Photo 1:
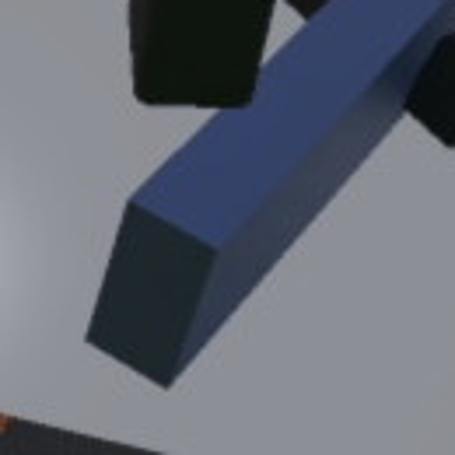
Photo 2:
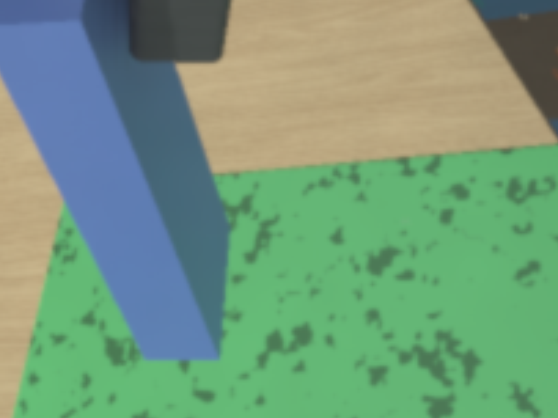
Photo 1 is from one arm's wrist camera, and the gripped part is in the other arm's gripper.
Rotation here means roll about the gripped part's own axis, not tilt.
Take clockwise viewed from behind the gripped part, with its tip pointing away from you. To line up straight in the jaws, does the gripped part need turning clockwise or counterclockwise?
counterclockwise

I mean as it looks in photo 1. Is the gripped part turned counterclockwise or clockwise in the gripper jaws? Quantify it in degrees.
6 degrees counterclockwise

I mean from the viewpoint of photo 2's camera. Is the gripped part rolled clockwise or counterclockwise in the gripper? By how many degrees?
6 degrees clockwise

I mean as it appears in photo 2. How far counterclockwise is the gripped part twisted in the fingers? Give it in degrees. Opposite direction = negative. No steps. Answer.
-6
